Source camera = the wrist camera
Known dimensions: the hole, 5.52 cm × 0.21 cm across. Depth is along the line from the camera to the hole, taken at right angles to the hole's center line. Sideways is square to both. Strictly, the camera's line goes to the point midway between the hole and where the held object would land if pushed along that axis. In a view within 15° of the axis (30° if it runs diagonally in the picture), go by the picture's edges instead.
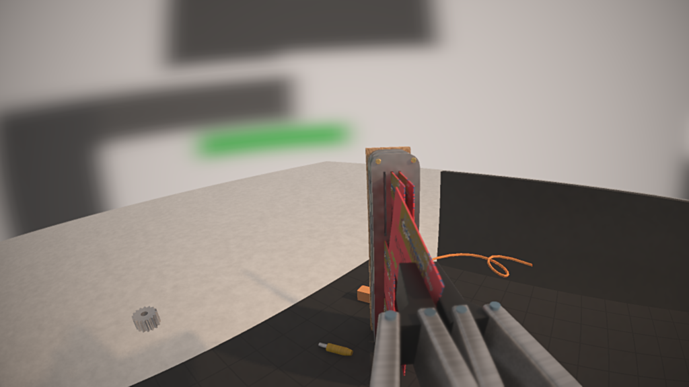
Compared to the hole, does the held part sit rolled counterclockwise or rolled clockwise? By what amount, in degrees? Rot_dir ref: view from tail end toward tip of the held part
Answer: clockwise, 3°
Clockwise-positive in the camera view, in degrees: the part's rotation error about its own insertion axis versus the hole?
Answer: 3°
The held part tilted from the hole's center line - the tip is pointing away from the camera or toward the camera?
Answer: toward
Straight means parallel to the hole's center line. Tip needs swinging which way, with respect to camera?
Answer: Away from the camera.
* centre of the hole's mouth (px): (385, 204)
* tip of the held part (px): (392, 222)
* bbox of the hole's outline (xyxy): [383, 172, 386, 235]
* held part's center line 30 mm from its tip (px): (403, 250)
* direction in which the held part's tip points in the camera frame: [-0.09, -0.48, 0.87]
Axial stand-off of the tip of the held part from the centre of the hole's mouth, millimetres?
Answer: Unclear at this size: about 32 to 57 mm. A closer look would settle it.
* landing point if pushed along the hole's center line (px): (384, 205)
